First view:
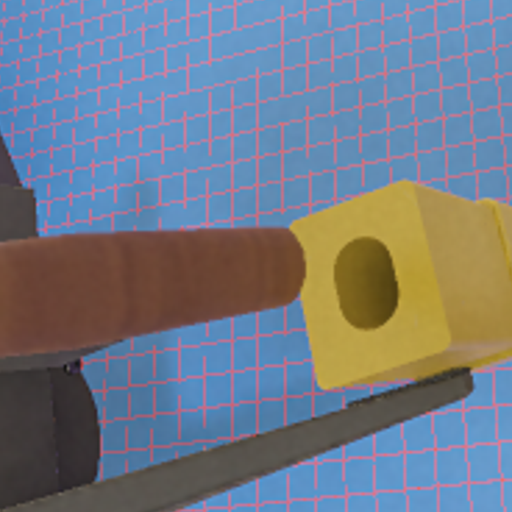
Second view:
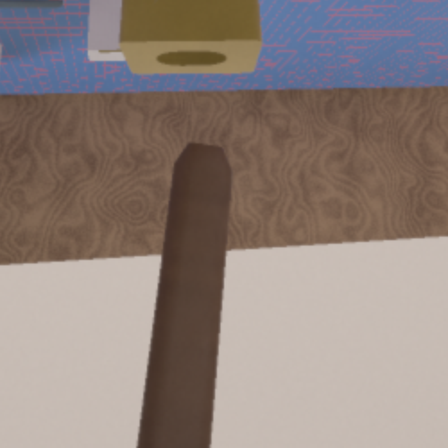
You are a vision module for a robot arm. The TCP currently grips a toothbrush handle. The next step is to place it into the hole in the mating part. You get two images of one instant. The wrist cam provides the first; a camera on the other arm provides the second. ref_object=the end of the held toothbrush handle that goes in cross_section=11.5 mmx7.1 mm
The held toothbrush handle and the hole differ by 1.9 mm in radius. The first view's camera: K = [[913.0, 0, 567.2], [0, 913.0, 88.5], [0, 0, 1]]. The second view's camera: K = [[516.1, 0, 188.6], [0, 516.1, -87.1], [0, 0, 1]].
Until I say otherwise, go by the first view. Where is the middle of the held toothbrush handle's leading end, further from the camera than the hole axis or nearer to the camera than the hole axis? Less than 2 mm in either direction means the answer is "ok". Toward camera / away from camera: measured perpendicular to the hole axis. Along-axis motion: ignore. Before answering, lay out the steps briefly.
The first view: leading end at (292, 264), hole at (365, 282)
The second view: leading end at (205, 145), hole at (191, 58)
Let g be the gap along the axis, d the offset away from the first view's camera, and s the offset downward in the first view
s ≈ -1.7 mm
In the first view it looks 10.9 mm out along the axis: 0.48 g + 0.88 d + 0.01 s = 10.9
In the second view it looks 16.3 mm out along the axis: 0.96 g - 0.26 d - 0.1 s = 16.3
Solving: g = 17.6 mm, d = 2.8 mm
Answer: further
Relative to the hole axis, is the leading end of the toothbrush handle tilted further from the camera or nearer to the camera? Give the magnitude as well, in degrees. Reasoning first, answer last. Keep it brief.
If it were straight, the toothbrush handle would be seen about 33° from end-on
It's seen about 28° from end-on
Its back end leans 33 - 28 = 5° nearer to the camera, so its leading end points further from the camera
Answer: 5° further
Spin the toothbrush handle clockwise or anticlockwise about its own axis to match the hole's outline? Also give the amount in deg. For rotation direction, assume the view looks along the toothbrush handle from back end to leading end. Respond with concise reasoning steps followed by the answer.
Across its leading end, its midline runs from (290, 241) to (294, 288)
Matched to the hole, that would run from (286, 242) to (298, 287)
So it's rolled about 11° clockwise
Answer: 11° anticlockwise
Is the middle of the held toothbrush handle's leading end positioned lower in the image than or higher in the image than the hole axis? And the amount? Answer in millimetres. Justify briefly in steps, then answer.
Leading end at (292, 264), hole at (365, 282)
Gap along the axis ≈ 17.5 mm
Pushed straight in, it lands at (352, 270)
Its miss has a component of 10.9 px toward the top of the picture
Scale that way ≈ 6.23 px/mm
Offset = 10.9 / 6.23 = 1.7 mm
Answer: 1.7 mm higher
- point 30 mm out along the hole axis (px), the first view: (255, 274)
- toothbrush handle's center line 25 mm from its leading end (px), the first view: (190, 276)
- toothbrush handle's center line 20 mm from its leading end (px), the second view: (192, 268)
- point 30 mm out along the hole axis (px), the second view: (192, 220)
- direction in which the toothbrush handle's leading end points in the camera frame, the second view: [0.13, -0.87, 0.48]
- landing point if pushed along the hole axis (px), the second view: (204, 56)
